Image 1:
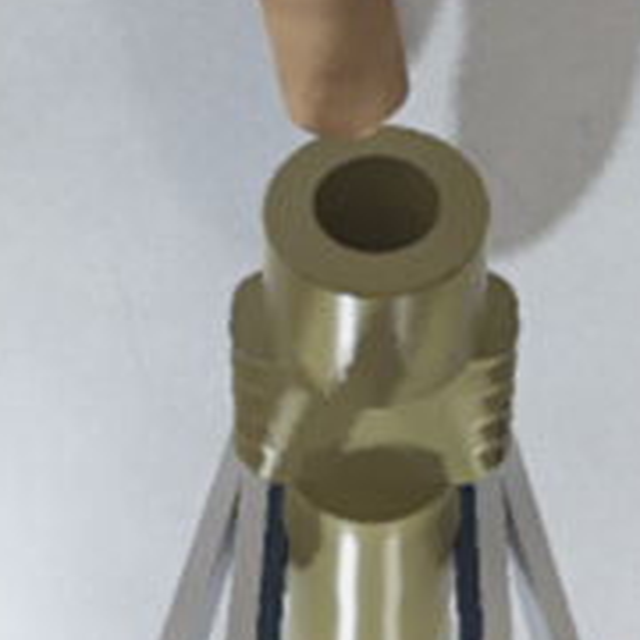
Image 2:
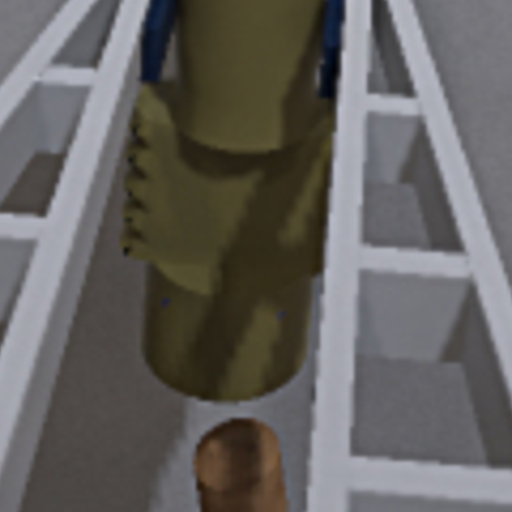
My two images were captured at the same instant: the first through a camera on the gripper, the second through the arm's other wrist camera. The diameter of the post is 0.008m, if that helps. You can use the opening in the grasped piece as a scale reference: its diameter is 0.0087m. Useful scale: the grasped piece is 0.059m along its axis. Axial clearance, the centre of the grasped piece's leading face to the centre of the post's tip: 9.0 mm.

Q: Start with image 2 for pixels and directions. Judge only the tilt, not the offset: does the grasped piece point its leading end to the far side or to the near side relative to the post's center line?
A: Near side
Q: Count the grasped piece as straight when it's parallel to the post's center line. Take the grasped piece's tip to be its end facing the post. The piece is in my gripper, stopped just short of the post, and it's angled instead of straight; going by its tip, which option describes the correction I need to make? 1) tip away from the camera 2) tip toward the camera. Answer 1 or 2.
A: 1
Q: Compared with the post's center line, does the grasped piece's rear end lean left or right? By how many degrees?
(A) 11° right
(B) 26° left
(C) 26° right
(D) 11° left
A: A
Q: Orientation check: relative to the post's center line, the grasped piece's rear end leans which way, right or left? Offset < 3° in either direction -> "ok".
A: Right
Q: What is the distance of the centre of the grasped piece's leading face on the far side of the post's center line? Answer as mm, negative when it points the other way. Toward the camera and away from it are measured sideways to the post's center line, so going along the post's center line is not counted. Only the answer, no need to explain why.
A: 2.0
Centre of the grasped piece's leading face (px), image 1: [376, 202]
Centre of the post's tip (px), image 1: [352, 115]
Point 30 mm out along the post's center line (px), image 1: [424, 451]
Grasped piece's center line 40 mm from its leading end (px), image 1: [370, 571]
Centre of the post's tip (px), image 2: [234, 439]
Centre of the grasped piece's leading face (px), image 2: [225, 342]
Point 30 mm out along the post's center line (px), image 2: [195, 163]
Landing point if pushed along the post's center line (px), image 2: [236, 421]
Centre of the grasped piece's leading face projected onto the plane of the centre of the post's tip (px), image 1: [353, 94]
